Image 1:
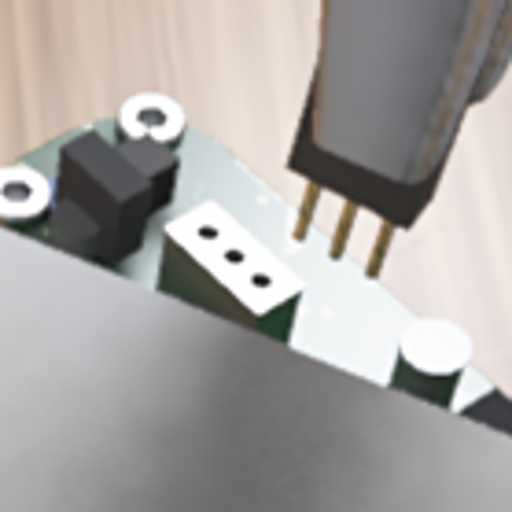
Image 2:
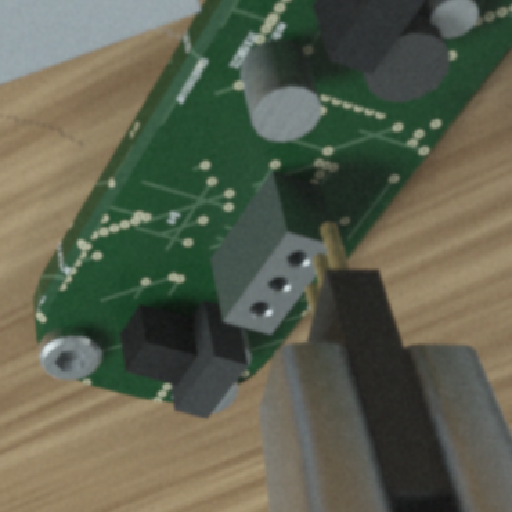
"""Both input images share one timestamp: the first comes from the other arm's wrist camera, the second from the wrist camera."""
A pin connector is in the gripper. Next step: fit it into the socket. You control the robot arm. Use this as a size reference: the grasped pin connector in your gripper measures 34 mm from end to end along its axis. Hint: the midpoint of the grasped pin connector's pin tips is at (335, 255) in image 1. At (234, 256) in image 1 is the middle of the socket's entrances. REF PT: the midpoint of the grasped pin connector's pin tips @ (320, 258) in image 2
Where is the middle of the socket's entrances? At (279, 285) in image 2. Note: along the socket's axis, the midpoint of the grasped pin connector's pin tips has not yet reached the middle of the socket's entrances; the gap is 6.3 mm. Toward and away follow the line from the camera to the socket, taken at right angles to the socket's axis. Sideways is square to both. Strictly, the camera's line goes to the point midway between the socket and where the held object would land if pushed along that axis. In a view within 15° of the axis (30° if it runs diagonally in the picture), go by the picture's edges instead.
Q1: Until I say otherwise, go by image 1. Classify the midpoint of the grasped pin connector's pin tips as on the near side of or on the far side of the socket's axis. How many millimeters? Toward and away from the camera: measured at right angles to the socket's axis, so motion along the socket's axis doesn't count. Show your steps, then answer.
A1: Image 1: tip at (335, 255), socket at (234, 256)
Image 2: tip at (320, 258), socket at (279, 285)
Let g be the gap along the axis, d the offset away from image 1's camera, and s the offset to the right in image 1
s ≈ 8.3 mm
In image 1 it looks 1.5 mm out along the axis: 0.71 g + 0.71 d - 0.02 s = 1.5
In image 2 it looks 4.0 mm across the axis (right is positive): -1.0 d + 0.02 s = 4.0
Solving: g = 6.2 mm, d = -3.8 mm
Answer: 3.8 mm to the near side
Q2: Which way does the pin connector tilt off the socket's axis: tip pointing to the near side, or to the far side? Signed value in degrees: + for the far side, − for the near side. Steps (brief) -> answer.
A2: If it were straight, the pin connector would be seen about 45° from end-on
It's seen about 45° from end-on
Its back end leans 45 - 45 = 0°
Answer: 0
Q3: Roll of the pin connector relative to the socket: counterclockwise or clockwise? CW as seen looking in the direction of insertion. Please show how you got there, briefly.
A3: Across its tip, its midline runs from (292, 233) to (377, 277)
Matched to the socket, that would run from (302, 224) to (367, 286)
So it's rolled about 19° counterclockwise
Answer: Counterclockwise
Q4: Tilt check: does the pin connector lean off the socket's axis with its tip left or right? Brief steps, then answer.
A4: Tip at (335, 255)
10 mm back along its center line: (364, 169)
If it were straight, that would be at (358, 166)
The difference has a component of 6.2 px right
At about 12.51 px/mm, that's 6.2 / 12.51 = 0.5 mm
Its back end leans asin(0.5 / 10) = 3° that way, so its tip points left
Answer: Left
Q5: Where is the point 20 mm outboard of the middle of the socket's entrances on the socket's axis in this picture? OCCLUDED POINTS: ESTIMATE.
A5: (272, 79)
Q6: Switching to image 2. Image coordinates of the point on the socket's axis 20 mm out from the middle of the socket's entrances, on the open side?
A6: (315, 440)
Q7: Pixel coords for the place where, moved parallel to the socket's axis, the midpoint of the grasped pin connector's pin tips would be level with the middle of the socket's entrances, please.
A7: (308, 212)
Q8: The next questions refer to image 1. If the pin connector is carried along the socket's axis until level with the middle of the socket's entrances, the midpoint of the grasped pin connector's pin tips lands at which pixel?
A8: (321, 307)
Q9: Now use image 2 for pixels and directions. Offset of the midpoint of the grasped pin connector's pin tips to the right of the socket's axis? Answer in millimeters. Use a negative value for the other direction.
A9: 4.2
